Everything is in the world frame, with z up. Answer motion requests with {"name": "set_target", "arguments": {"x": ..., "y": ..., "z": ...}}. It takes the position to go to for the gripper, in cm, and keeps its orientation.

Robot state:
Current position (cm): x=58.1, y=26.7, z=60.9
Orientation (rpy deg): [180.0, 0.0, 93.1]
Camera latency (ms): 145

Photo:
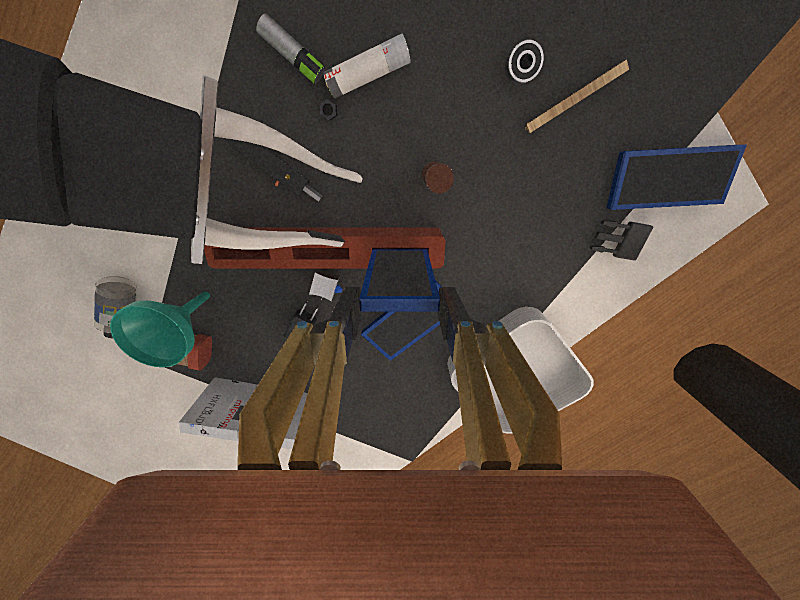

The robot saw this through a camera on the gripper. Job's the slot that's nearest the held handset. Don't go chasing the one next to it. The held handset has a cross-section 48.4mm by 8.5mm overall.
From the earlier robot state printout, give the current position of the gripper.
x=58.1, y=26.7, z=60.9

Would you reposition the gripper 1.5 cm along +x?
{"name": "set_target", "arguments": {"x": 59.6, "y": 26.7, "z": 60.9}}

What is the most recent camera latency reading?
145 ms
